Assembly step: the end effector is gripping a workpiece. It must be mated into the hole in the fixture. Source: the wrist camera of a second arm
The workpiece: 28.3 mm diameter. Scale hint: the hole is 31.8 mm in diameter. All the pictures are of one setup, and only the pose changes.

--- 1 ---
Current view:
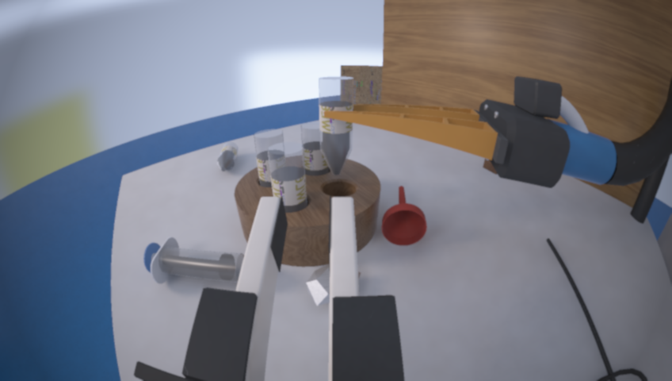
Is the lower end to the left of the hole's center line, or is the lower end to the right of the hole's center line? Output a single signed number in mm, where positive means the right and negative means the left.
-2.6
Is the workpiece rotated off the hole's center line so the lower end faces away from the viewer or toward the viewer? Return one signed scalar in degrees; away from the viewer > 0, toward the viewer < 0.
1
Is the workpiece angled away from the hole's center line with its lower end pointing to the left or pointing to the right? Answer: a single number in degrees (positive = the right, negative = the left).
0

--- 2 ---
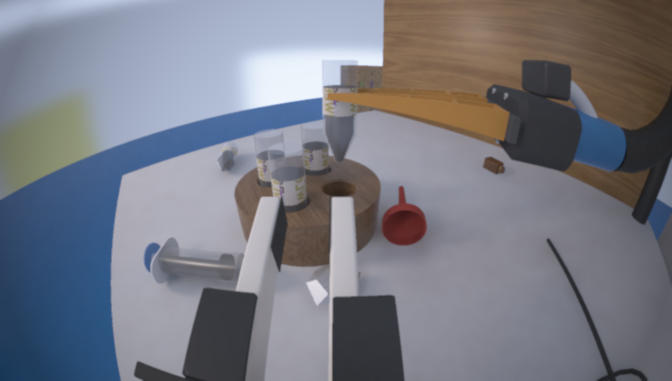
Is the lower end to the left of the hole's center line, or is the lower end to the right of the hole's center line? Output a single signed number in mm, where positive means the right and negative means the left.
0.0
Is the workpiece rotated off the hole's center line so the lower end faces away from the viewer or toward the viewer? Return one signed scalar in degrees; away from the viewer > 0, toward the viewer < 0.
0
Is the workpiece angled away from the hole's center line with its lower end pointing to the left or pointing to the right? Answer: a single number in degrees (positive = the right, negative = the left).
0

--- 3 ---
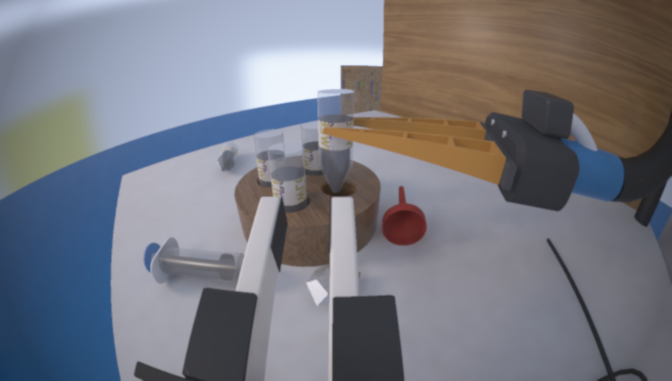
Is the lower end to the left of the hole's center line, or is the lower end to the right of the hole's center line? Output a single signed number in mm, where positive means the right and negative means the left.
-2.8
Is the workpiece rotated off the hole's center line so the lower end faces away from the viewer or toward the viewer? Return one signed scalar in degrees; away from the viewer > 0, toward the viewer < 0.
1
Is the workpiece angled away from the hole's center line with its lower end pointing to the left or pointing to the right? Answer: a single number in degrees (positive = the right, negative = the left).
0

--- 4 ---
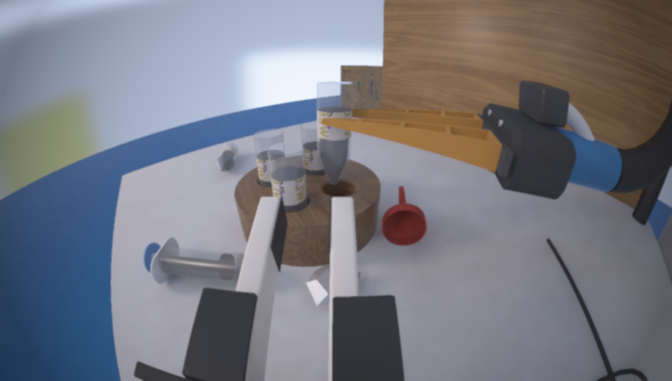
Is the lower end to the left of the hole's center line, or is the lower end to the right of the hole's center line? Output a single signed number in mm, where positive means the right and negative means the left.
-4.9
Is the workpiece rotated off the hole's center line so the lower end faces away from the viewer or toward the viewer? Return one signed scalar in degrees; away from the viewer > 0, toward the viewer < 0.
-1
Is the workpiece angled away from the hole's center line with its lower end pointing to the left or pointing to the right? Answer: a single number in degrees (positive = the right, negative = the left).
-1

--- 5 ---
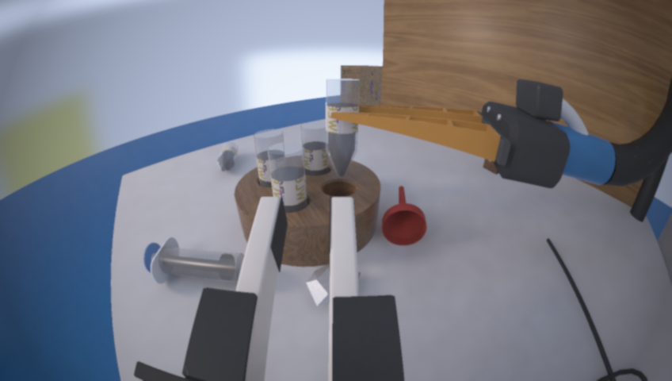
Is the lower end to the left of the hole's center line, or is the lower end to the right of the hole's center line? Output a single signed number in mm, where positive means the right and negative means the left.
1.7
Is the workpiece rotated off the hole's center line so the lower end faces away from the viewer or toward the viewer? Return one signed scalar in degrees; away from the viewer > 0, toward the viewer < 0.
-2
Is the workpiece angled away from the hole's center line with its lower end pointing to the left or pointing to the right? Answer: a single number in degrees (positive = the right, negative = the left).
0

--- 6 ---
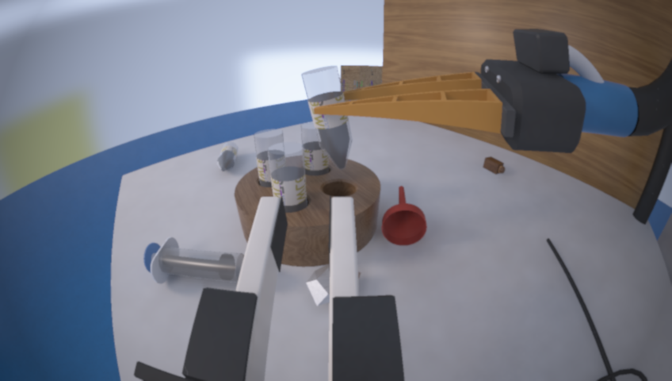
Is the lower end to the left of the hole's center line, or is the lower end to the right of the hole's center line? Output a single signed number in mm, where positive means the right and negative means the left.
2.3
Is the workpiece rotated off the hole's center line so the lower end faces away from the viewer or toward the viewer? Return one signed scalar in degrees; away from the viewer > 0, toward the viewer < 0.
6
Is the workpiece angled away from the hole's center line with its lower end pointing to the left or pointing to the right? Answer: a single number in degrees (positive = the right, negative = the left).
12

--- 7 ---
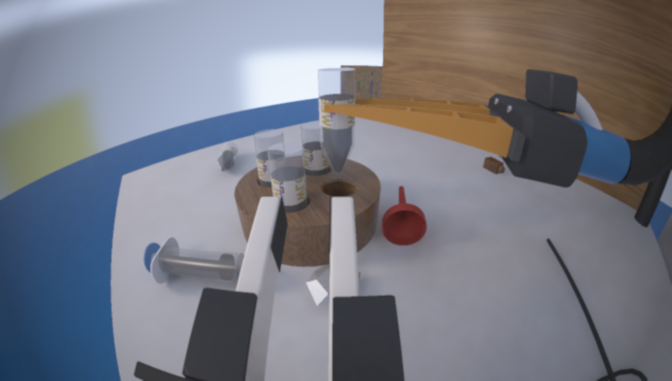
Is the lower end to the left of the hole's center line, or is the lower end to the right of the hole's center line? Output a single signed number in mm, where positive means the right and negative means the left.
-1.0
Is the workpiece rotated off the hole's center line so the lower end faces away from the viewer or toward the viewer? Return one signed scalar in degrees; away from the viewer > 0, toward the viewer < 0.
3
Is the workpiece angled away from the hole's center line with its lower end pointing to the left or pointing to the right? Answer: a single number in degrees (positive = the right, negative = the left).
1

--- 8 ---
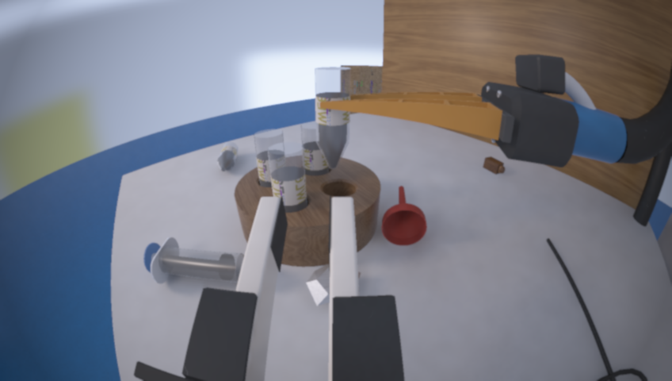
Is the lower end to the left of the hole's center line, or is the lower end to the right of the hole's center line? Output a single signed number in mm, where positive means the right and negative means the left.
-5.8
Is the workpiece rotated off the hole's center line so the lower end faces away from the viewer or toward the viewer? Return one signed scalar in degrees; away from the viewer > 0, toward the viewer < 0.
3
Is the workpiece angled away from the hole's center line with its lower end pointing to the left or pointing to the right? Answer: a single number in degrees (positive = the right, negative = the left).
0
